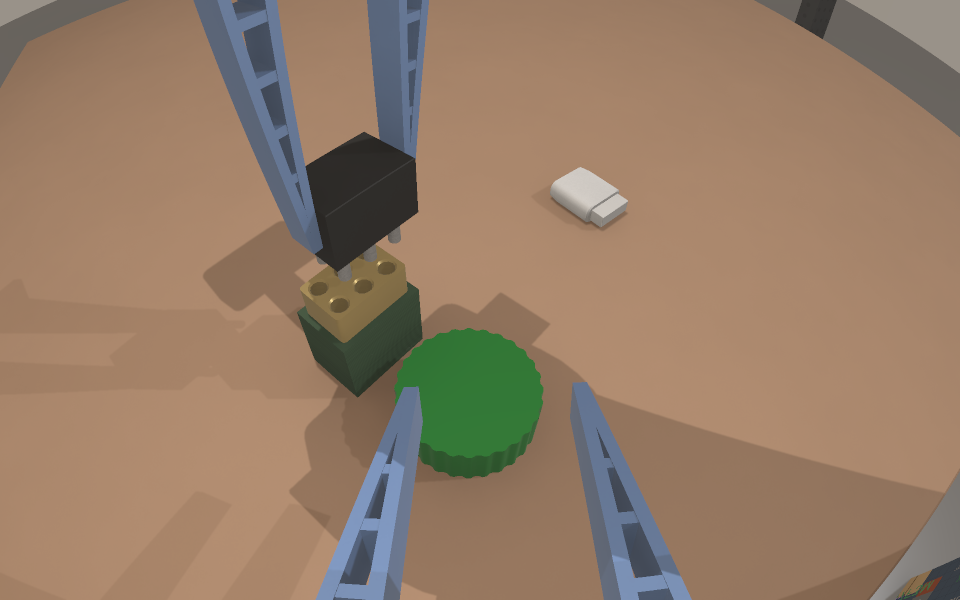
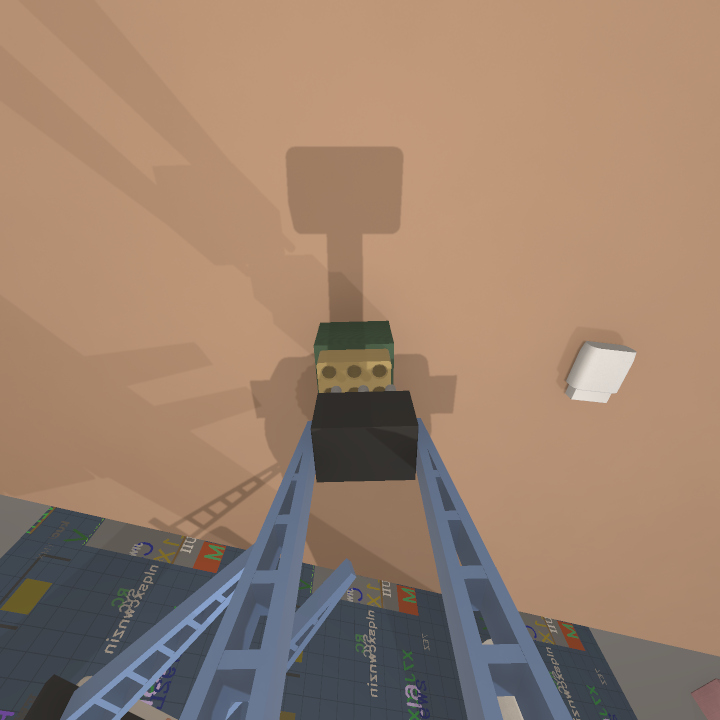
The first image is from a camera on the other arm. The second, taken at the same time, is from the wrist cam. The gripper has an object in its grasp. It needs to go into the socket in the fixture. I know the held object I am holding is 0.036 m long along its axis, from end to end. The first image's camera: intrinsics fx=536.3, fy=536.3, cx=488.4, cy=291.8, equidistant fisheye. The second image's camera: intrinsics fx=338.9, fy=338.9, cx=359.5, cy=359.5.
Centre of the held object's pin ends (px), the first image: (359, 249)
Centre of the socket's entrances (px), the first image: (352, 277)
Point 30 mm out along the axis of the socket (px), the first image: (340, 217)
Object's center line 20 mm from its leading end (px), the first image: (352, 207)
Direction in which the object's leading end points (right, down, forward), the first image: [-0.05, 0.64, 0.77]
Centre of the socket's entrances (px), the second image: (354, 383)
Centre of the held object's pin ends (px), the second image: (363, 401)
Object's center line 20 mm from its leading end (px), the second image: (364, 428)
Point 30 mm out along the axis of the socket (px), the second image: (354, 420)
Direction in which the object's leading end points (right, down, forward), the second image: [-0.01, -0.44, 0.90]
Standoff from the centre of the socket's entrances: 12.8 mm
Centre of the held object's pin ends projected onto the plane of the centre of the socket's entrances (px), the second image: (363, 386)
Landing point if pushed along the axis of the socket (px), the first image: (363, 273)
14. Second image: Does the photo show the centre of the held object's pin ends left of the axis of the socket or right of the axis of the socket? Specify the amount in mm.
4.2 mm right
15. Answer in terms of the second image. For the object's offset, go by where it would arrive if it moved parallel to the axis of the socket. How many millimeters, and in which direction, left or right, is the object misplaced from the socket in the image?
4.2 mm, right
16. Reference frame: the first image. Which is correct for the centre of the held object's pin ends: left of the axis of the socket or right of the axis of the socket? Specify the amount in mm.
4.5 mm right
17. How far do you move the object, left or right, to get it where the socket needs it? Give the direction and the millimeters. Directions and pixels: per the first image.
4.5 mm left
